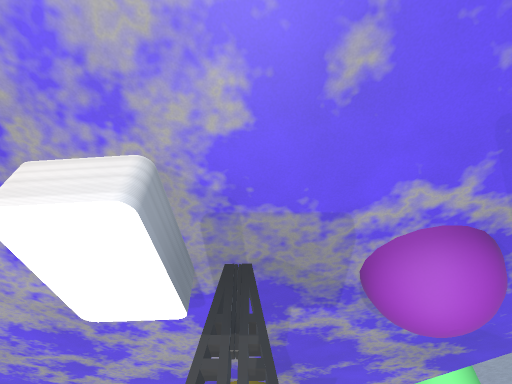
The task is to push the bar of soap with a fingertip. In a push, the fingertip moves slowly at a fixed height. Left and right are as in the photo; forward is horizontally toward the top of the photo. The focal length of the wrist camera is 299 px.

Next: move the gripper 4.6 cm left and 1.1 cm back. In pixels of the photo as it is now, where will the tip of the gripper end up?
(148, 282)

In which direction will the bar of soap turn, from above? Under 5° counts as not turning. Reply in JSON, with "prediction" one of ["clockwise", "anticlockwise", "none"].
{"prediction": "clockwise"}

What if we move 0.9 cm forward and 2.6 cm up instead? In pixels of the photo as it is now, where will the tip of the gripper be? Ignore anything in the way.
(235, 312)

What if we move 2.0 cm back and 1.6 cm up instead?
(239, 320)

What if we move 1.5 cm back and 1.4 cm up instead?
(238, 311)

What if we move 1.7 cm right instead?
(274, 269)
